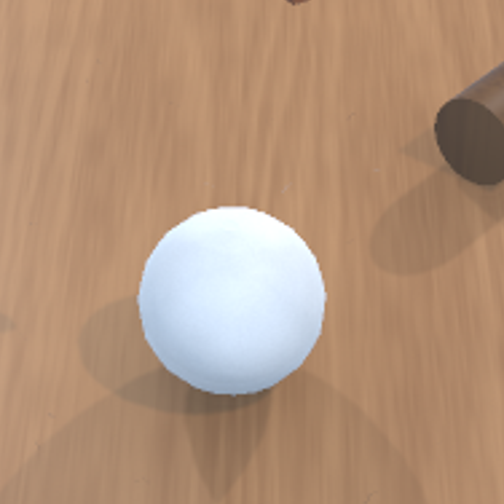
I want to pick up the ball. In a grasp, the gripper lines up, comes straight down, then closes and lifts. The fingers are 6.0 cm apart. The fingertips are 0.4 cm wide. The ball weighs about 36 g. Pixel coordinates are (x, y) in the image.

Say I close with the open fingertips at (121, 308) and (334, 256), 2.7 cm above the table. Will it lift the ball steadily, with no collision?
Yes.
